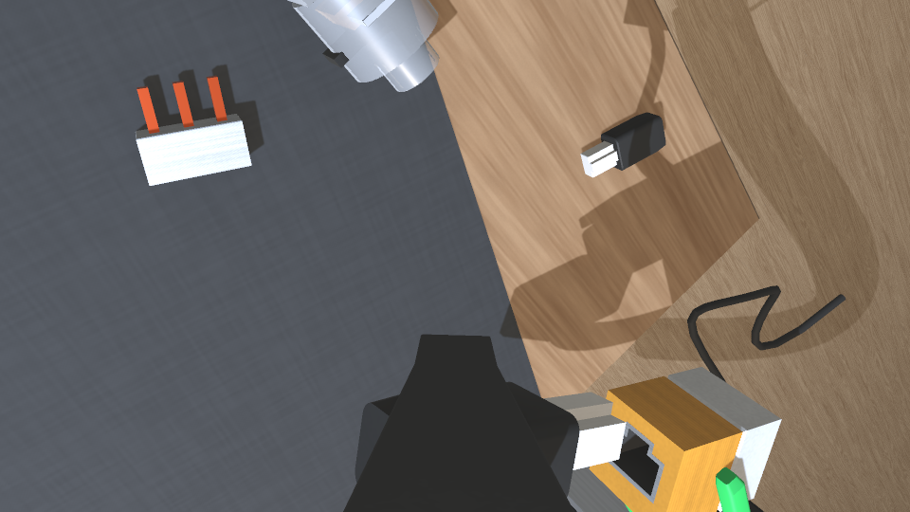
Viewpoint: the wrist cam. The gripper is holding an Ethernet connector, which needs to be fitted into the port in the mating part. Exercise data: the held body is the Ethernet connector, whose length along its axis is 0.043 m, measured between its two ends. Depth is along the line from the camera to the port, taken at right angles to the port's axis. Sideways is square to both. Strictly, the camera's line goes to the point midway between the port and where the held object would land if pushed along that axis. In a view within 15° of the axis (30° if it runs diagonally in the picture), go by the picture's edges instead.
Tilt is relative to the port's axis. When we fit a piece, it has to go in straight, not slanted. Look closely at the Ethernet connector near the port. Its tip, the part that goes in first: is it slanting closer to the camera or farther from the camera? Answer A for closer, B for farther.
B
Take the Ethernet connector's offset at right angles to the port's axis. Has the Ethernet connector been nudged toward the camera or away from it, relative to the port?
Toward it
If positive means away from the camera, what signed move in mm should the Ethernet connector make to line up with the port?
+11.7 mm
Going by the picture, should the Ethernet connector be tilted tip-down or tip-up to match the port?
tip-up
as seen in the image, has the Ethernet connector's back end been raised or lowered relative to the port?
it's been raised.
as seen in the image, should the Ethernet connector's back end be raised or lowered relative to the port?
it should be lowered.
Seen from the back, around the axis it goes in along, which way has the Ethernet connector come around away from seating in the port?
Counterclockwise
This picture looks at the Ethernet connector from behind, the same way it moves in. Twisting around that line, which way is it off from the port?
Counterclockwise.
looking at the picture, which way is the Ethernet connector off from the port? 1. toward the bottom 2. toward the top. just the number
2
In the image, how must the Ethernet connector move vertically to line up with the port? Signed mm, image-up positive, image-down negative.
-7.5 mm
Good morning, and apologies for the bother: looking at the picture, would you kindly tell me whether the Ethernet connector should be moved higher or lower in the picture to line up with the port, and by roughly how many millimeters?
Lower, by 7.5 mm
